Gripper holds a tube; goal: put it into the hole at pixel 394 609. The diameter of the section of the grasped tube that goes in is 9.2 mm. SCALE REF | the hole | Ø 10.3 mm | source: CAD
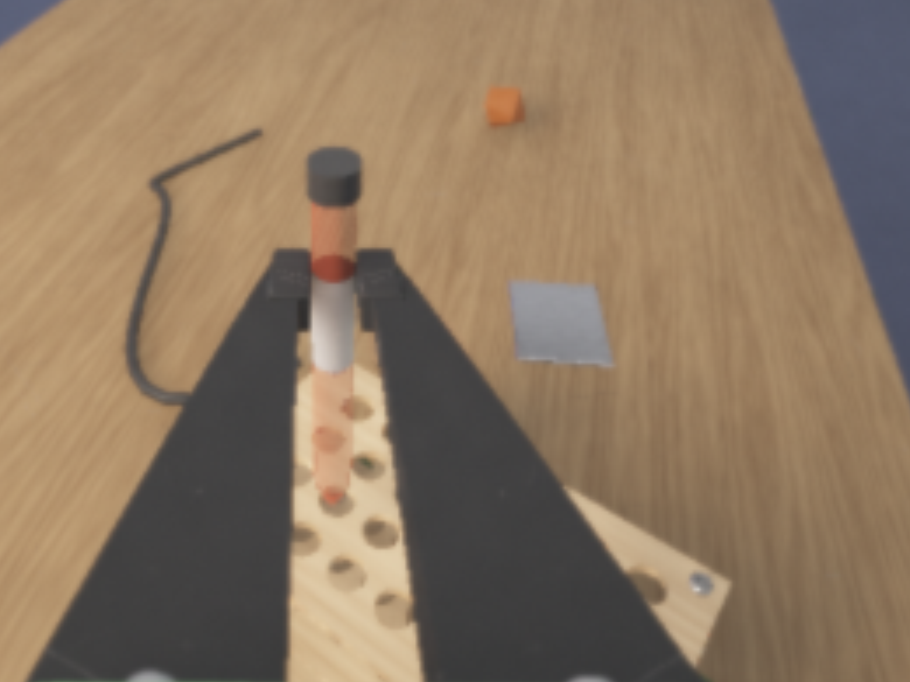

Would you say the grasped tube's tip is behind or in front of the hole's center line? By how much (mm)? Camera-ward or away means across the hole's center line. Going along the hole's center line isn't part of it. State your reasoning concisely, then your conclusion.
Tip at (332, 500), hole at (394, 609)
Gap along the axis ≈ 13.0 mm
Pushed straight in, it lands at (333, 531)
Its miss has a component of 74.4 px away from the viewer
Scale that way ≈ 3.72 px/mm
Offset = 74.4 / 3.72 = 20.0 mm
=> 20.0 mm behind
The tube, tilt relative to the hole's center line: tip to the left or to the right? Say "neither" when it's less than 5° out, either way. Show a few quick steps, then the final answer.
Tip at (332, 500)
50 mm back along its center line: (333, 361)
If it were straight, that would be at (328, 361)
The difference has a component of 4.3 px to the right
At about 4.43 px/mm, that's 4.3 / 4.43 = 1.0 mm
Its tail end leans asin(1.0 / 50) = 1° that way, so its tip points to the left
=> neither
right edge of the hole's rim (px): (416, 610)
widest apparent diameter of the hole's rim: 44 px
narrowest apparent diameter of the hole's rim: 40 px
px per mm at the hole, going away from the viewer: 4.1
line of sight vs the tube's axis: 36°
